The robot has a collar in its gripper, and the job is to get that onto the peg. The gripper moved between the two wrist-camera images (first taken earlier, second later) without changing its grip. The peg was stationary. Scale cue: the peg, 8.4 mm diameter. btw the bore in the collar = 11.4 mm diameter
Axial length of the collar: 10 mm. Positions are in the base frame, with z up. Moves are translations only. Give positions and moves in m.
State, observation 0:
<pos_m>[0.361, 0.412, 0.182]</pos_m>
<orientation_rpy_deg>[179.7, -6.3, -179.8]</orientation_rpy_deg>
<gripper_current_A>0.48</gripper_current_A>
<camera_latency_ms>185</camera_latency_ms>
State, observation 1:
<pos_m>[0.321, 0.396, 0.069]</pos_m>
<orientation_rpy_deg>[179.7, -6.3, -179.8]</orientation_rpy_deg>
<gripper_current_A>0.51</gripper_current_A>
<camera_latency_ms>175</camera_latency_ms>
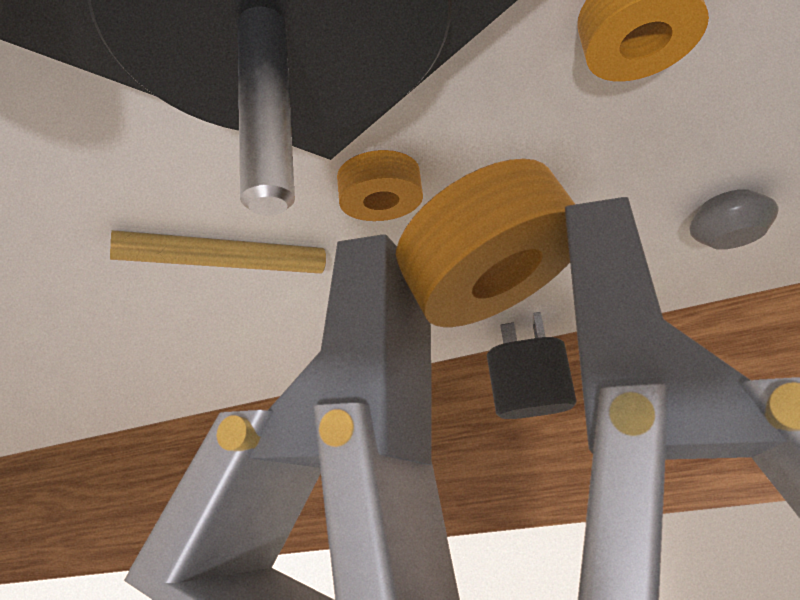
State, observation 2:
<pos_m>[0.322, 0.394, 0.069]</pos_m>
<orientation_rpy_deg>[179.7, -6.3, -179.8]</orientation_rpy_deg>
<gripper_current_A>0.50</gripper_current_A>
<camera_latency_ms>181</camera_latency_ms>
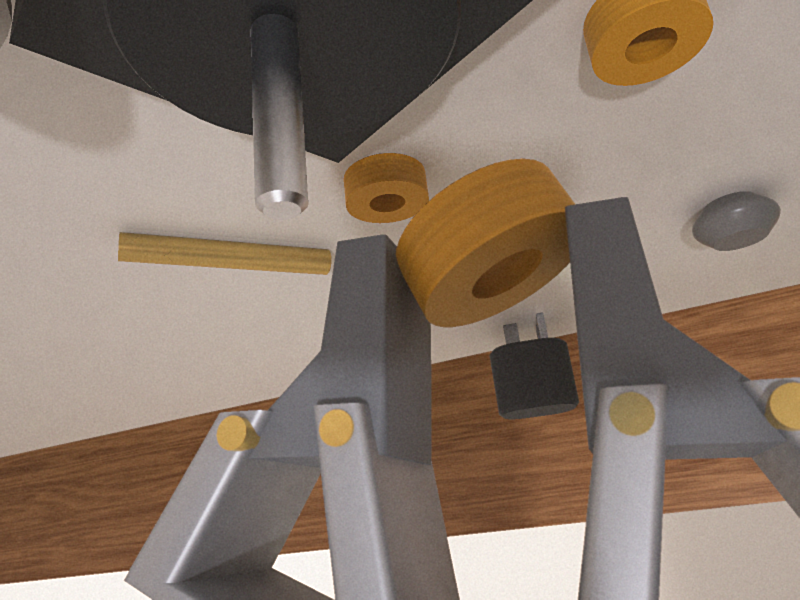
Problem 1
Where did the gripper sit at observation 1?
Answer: [0.321, 0.396, 0.069]

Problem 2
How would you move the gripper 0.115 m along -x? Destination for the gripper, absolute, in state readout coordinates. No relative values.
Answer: [0.207, 0.394, 0.069]
